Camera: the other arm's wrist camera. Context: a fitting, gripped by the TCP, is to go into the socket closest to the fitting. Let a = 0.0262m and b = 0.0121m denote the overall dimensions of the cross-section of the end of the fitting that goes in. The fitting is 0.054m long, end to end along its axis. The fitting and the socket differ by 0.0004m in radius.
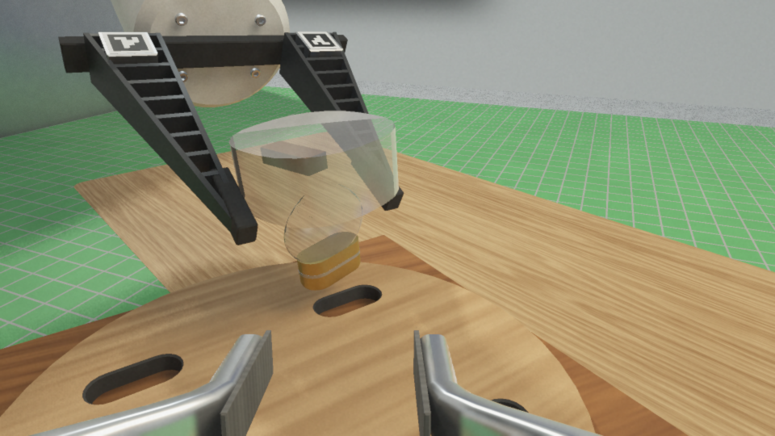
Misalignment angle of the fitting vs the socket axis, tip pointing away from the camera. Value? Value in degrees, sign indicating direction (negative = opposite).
1
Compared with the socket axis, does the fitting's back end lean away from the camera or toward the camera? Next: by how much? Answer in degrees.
Toward, 1°
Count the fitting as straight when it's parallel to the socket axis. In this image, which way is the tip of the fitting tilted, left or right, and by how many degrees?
Right, 4 degrees
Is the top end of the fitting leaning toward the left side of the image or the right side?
Left side
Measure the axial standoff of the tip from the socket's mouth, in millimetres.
12 mm
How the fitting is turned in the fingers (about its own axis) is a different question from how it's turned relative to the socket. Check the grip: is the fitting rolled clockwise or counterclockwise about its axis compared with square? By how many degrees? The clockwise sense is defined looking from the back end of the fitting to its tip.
Counterclockwise, 16°
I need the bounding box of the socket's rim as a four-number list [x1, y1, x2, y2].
[314, 285, 380, 315]
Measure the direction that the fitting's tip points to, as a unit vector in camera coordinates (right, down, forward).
[0.06, 0.90, 0.44]
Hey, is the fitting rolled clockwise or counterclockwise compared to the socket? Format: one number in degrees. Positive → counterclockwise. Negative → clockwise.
16
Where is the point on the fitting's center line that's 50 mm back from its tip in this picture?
(314, 143)
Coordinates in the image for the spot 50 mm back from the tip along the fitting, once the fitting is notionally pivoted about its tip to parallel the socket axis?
(325, 142)
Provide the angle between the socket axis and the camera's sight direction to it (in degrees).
56°
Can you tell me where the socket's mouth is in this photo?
(348, 300)
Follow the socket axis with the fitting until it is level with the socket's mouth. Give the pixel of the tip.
(333, 300)
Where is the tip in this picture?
(331, 273)
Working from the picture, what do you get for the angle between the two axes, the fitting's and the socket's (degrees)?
4°
